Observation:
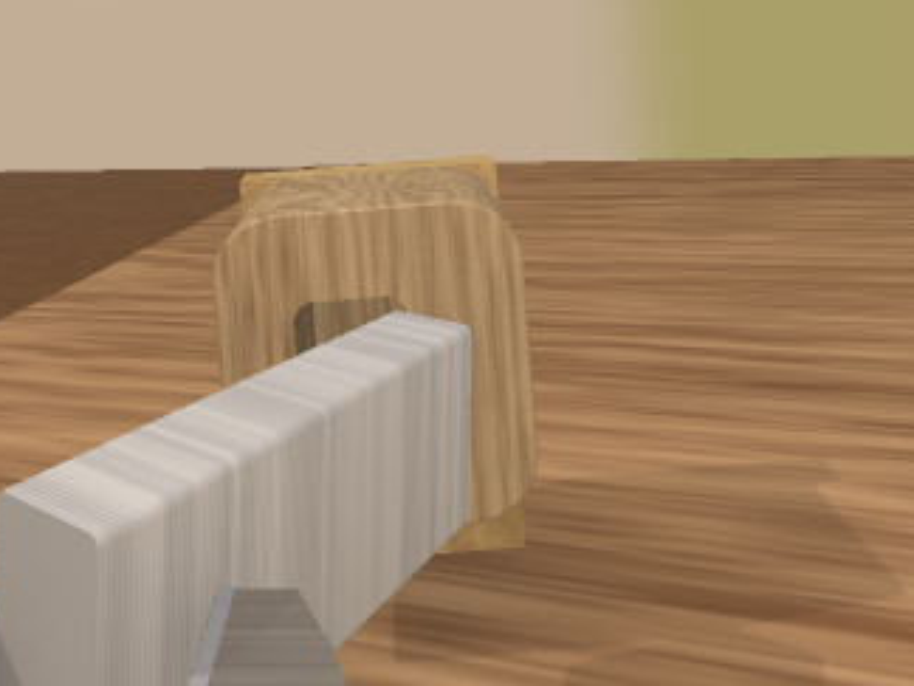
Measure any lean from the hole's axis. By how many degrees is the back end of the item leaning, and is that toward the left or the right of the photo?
32°, toward the left.
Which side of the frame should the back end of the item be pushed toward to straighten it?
Right
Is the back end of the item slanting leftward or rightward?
It slants leftward.
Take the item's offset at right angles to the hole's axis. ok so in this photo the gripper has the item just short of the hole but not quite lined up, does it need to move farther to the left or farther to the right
farther to the left
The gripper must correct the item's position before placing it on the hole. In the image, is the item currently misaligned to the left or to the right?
To the right
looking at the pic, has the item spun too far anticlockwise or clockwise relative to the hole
clockwise
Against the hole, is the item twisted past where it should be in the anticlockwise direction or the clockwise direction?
clockwise
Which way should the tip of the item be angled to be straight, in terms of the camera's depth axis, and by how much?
Toward the camera, 4°
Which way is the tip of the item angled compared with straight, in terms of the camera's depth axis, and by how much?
Away from the camera, 4°
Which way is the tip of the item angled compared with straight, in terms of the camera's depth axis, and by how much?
Away from the camera, 4°
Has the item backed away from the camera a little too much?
No
